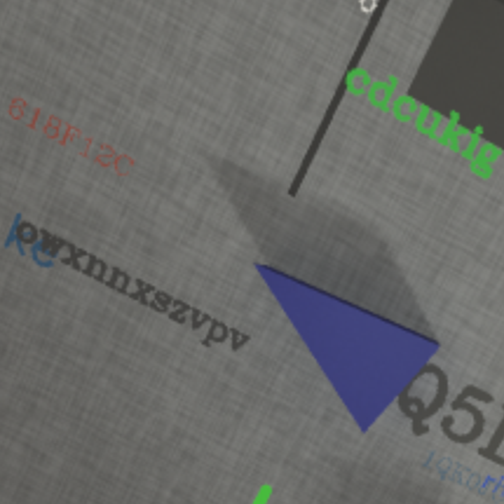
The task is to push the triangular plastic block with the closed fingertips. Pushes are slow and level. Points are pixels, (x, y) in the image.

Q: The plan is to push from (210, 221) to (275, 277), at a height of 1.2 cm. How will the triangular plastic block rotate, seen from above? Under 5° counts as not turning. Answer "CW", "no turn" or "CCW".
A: no turn
